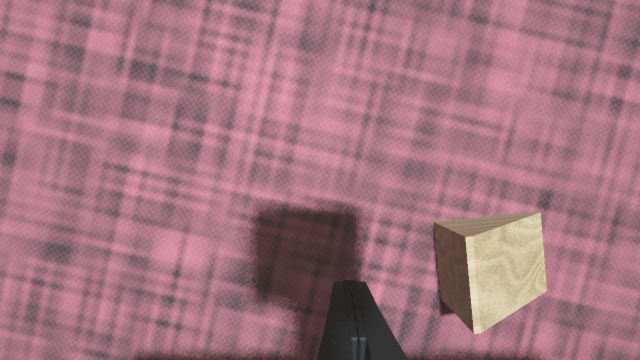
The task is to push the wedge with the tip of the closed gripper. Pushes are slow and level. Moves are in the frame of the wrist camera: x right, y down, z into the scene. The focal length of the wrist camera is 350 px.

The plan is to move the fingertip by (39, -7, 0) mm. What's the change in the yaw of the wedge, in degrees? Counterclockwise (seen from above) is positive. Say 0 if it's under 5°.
0

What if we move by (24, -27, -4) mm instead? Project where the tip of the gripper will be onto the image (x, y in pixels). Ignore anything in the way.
(427, 210)

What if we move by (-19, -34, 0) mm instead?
(292, 187)

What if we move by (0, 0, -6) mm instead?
(350, 296)
